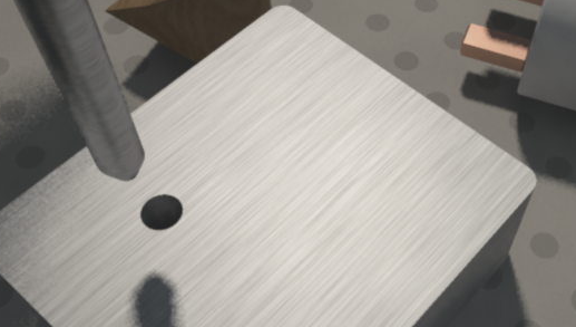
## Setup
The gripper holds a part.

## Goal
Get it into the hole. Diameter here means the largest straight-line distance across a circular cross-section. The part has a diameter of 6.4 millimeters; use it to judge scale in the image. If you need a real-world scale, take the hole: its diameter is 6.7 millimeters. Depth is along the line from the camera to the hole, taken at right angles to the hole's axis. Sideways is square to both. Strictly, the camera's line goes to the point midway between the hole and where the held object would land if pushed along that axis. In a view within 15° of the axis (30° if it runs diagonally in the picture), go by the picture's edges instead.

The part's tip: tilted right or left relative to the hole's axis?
Left

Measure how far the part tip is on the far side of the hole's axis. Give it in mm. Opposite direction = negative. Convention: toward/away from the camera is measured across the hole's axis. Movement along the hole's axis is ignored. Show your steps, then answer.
Tip at [126, 171], hole at [161, 212]
Gap along the axis ≈ 16.2 mm
Pushed straight in, it lands at [156, 227]
Its miss has a component of 11.7 px closer to the camera
Scale that way ≈ 5.28 px/mm
Offset = 11.7 / 5.28 = 2.2 mm
Answer: -2.2

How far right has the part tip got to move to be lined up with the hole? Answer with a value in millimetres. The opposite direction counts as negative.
+1.8

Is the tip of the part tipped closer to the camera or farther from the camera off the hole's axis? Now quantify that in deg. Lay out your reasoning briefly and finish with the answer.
Tip at [126, 171]
30 mm back along its center line: [60, 20]
If it were straight, that would be at [40, 10]
The difference has a component of 14.8 px closer to the camera
At about 6.99 px/mm, that's 14.8 / 6.99 = 2.1 mm
Its tail end leans asin(2.1 / 30) = 4° that way, so its tip points farther from the camera
Answer: 4° farther
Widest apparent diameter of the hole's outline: 44 px
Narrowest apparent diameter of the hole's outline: 35 px
